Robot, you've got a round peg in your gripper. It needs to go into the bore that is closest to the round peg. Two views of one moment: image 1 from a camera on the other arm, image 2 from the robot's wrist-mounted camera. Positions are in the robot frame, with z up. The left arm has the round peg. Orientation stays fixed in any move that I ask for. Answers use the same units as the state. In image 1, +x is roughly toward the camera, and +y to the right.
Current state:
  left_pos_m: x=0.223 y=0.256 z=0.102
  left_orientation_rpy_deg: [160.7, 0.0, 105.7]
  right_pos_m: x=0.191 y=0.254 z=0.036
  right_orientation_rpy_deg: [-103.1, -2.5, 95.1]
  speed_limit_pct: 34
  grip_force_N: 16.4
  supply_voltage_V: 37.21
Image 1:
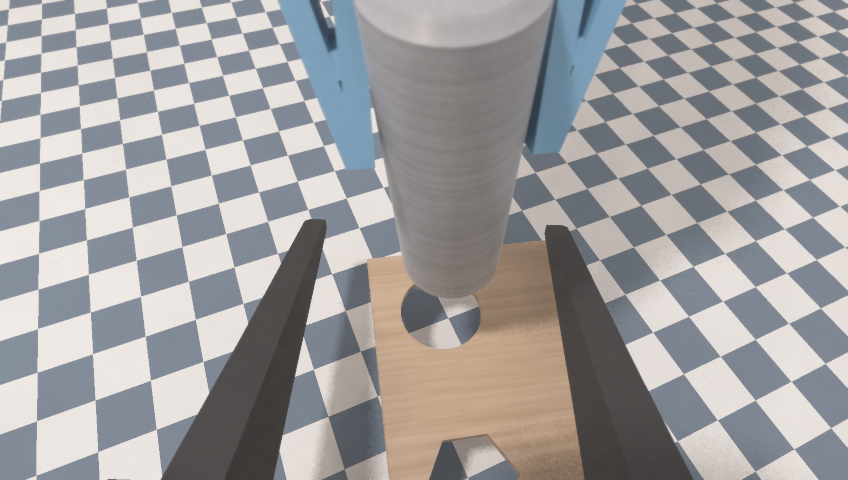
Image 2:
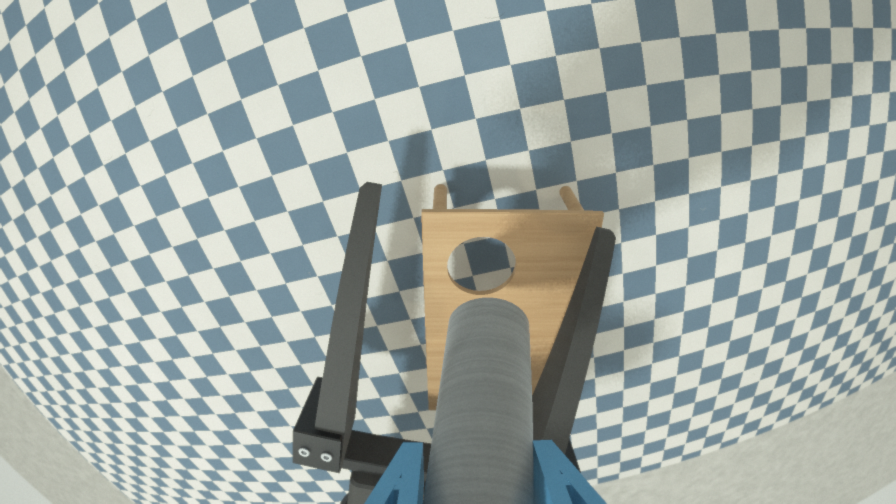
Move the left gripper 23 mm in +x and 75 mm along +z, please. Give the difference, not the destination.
x=0.023 y=0.000 z=0.075

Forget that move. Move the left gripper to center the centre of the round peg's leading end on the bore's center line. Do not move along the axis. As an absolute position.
x=0.223 y=0.256 z=0.102
